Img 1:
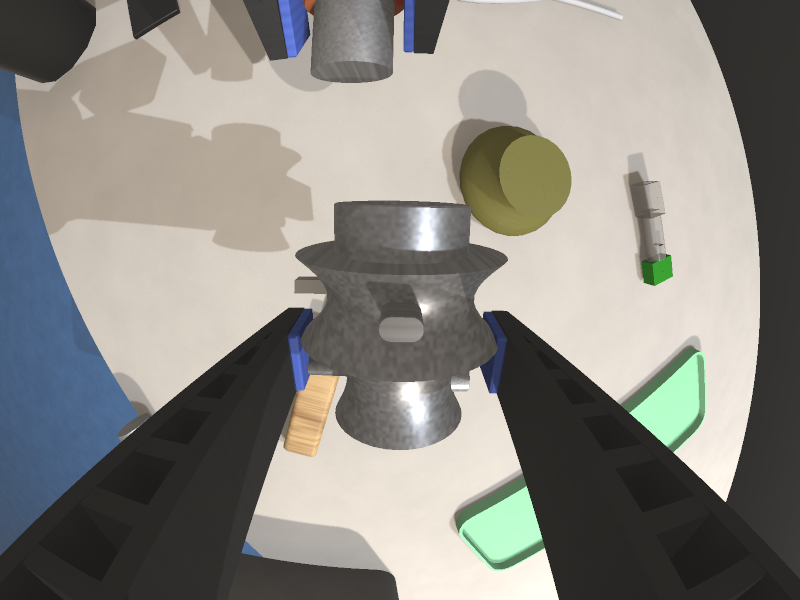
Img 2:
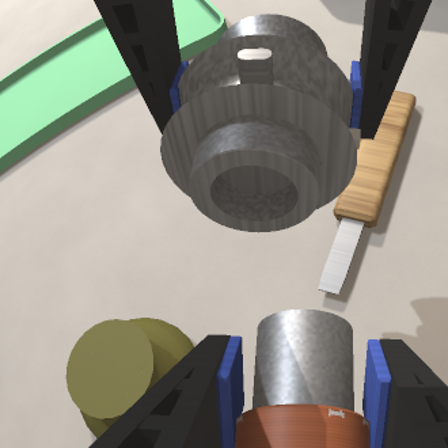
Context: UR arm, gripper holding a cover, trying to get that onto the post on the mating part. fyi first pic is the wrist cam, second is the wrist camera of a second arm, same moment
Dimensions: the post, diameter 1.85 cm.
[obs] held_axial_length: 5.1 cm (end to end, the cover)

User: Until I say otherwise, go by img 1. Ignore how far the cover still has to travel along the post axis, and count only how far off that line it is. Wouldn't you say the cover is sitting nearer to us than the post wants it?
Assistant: Yes
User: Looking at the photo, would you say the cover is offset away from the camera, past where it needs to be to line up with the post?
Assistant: No
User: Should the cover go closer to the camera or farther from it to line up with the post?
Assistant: Farther
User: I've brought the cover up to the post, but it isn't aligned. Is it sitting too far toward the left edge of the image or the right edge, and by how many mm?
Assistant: The right edge, 12 mm
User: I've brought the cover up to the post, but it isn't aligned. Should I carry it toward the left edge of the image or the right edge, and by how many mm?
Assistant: The left edge, 12 mm
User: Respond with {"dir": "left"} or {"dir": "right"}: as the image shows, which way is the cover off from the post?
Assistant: {"dir": "right"}
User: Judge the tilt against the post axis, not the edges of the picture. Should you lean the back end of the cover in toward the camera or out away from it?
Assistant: away
